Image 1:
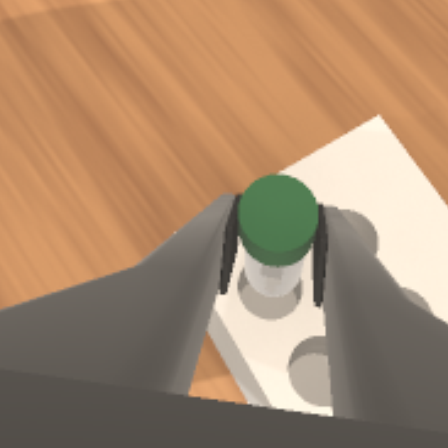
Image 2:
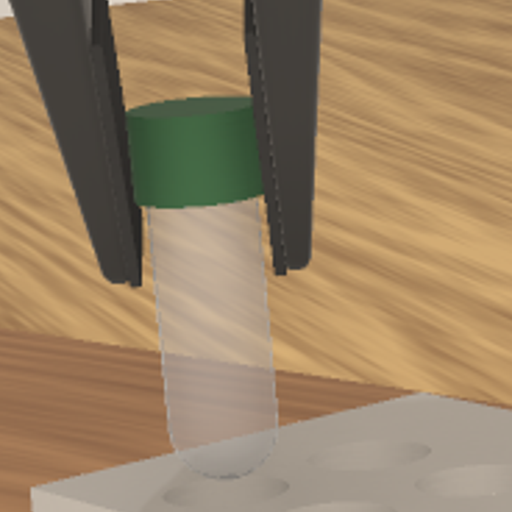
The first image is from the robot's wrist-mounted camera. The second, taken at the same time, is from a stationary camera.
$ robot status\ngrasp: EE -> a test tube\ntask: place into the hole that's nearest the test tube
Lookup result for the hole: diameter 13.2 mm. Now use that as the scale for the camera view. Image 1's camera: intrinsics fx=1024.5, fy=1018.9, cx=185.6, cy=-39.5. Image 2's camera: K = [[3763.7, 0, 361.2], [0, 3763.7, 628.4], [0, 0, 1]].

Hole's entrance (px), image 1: [270, 286]
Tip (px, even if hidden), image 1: [272, 274]
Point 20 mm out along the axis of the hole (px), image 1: [273, 258]
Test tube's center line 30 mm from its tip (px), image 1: [276, 228]
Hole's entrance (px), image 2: [225, 491]
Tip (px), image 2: [228, 477]
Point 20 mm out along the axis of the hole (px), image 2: [208, 302]
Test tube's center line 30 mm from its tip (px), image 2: [201, 193]
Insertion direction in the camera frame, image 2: [0.08, 0.96, 0.28]
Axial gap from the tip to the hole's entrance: 0.9 mm
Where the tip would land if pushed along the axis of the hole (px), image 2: [229, 486]
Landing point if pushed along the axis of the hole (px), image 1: [272, 275]
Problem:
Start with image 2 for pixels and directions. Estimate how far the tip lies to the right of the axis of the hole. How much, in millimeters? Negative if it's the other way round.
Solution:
0.4
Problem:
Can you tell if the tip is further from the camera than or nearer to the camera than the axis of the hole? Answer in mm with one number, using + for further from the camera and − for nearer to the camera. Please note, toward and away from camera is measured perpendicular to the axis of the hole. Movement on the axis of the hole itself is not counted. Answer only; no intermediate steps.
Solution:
2.2
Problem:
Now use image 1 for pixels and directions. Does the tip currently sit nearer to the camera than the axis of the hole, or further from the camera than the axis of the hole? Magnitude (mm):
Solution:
Further, 2.3 mm
